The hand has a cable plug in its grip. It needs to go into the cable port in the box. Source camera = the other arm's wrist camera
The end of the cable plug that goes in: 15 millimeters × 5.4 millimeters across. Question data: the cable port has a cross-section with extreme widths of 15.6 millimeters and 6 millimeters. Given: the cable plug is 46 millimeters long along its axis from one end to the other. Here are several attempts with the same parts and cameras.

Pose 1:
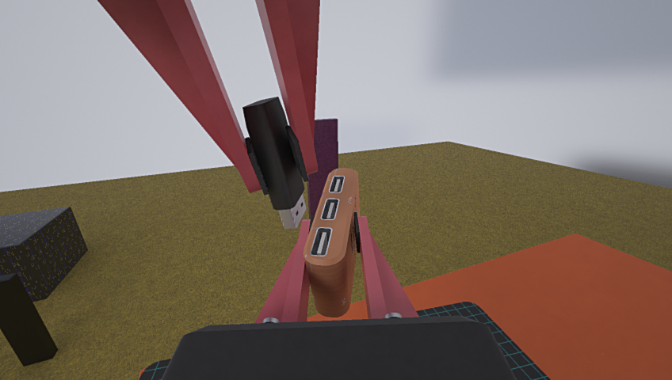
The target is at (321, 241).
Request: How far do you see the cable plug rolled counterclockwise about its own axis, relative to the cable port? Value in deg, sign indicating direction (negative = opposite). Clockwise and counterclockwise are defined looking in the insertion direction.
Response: 0
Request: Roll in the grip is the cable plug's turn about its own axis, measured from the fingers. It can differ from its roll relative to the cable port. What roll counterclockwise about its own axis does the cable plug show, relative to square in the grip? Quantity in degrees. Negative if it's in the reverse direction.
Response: -28
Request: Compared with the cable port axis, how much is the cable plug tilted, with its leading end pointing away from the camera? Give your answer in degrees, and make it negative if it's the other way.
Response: -10
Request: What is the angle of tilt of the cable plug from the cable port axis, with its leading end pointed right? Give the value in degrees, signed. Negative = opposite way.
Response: 4
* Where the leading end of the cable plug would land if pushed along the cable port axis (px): (300, 239)
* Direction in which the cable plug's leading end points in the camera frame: [0.20, 0.88, 0.42]

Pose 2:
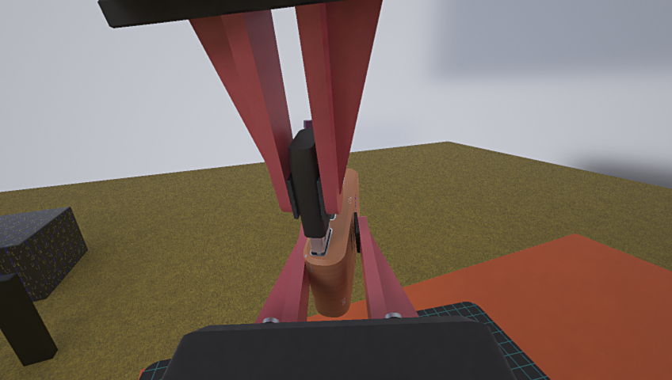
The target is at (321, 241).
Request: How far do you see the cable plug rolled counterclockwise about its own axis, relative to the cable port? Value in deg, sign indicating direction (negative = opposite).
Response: 0
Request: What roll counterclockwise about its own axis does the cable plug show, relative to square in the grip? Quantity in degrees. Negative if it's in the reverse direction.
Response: 0
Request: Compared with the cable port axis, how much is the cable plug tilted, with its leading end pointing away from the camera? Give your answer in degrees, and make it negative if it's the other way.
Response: 0
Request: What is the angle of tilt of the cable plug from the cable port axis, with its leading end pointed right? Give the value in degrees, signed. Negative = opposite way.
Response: 0
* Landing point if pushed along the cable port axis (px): (321, 241)
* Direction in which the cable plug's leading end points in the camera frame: [0.10, 0.82, 0.57]

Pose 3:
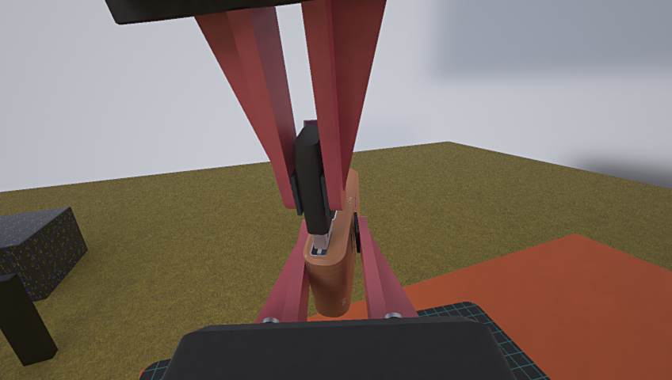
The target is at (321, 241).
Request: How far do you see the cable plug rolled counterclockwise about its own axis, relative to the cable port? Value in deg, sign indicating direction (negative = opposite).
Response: 0
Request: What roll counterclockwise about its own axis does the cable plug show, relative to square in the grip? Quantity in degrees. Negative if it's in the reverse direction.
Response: 0
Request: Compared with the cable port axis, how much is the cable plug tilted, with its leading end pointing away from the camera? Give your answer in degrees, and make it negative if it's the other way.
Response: 0
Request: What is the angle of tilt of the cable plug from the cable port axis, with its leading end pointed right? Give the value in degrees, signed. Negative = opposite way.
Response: 0
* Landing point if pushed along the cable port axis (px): (324, 239)
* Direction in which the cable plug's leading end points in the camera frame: [0.09, 0.82, 0.57]

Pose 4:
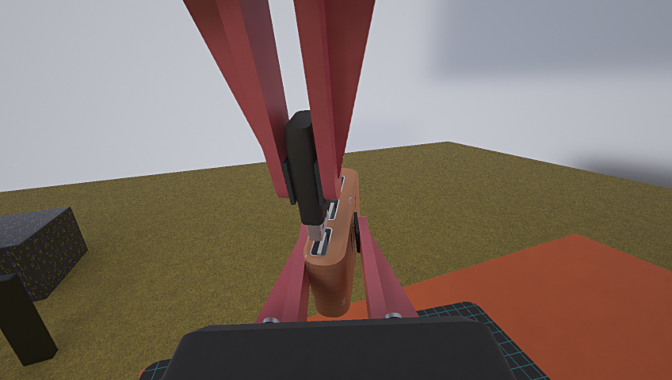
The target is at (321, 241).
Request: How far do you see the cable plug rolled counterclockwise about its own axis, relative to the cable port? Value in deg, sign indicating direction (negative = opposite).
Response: 0
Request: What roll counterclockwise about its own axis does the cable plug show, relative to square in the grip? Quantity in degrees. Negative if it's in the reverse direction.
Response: 0
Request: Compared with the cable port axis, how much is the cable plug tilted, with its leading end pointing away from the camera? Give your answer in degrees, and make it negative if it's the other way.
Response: 0
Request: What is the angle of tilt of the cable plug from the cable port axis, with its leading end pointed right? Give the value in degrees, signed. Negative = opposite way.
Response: 0
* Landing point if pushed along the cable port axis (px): (321, 241)
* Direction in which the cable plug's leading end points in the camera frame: [0.10, 0.82, 0.57]

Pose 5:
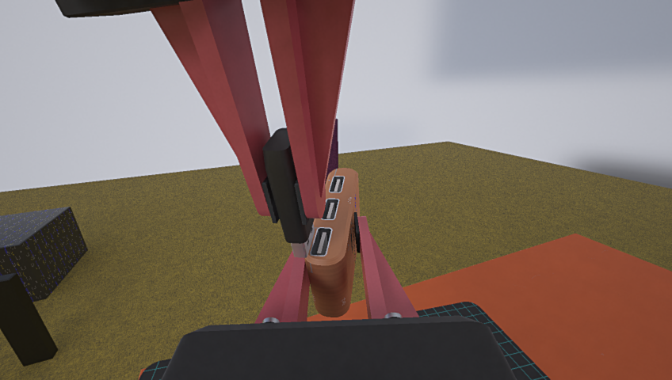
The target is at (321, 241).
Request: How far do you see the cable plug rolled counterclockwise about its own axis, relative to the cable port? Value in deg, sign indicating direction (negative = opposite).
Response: 1
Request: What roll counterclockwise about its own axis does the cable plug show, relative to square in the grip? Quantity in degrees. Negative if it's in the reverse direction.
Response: 1
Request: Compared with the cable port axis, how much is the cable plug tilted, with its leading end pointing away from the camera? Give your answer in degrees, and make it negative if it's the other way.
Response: 1
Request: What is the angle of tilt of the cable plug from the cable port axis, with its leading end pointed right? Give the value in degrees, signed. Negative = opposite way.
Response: 0
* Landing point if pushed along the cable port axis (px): (306, 250)
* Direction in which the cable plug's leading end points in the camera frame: [0.10, 0.80, 0.59]

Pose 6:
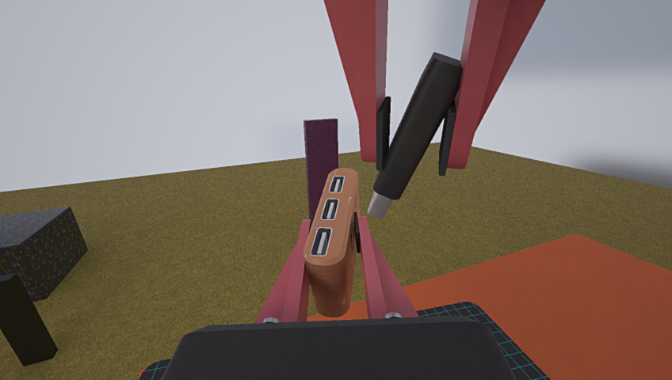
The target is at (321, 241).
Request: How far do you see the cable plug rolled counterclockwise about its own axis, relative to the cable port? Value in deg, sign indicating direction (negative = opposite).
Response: -9
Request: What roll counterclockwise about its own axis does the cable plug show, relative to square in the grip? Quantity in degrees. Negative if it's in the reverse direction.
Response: 1
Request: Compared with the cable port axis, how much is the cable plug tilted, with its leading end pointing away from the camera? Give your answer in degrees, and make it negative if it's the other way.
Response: 3
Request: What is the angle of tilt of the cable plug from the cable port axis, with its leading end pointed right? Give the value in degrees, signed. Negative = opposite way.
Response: -20
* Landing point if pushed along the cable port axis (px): (377, 254)
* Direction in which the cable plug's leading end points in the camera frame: [-0.25, 0.77, 0.59]

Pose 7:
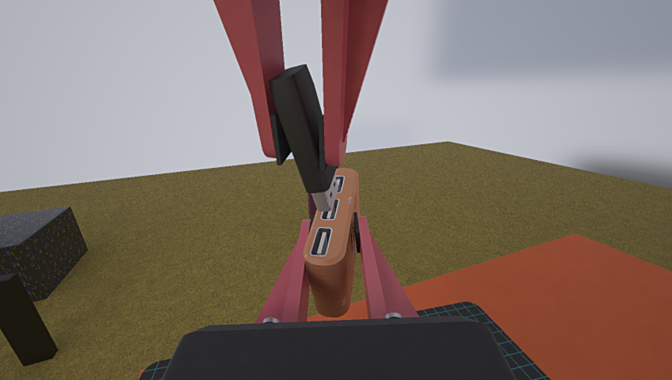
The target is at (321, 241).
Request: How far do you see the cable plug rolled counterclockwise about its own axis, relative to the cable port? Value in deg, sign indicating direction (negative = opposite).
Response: -2
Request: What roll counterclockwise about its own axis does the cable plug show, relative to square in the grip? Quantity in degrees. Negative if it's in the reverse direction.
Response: 2
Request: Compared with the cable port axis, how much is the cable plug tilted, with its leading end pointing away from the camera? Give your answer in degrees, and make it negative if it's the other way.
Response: -2
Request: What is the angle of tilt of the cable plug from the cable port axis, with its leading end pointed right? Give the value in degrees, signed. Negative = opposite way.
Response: 9
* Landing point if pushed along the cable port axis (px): (333, 239)
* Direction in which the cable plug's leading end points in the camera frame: [0.25, 0.81, 0.53]

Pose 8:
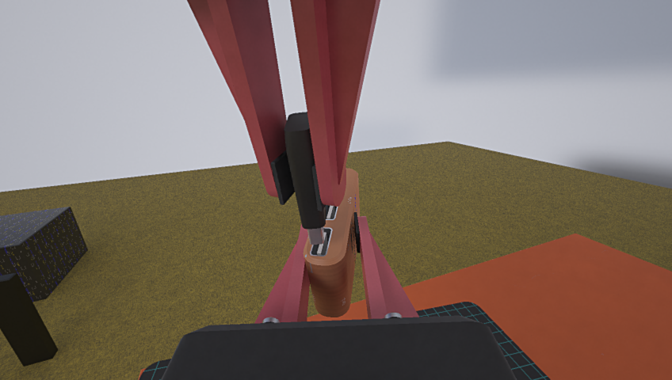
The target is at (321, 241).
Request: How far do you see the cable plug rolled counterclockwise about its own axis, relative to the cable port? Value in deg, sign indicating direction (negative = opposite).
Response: 11
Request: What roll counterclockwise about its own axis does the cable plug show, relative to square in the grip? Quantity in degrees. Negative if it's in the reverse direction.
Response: 22
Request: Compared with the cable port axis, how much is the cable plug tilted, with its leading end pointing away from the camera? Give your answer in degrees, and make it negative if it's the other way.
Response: 0
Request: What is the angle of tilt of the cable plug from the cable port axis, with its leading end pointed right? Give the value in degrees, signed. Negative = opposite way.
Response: 0
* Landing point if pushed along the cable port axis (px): (319, 244)
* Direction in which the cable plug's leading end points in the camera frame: [0.10, 0.82, 0.57]
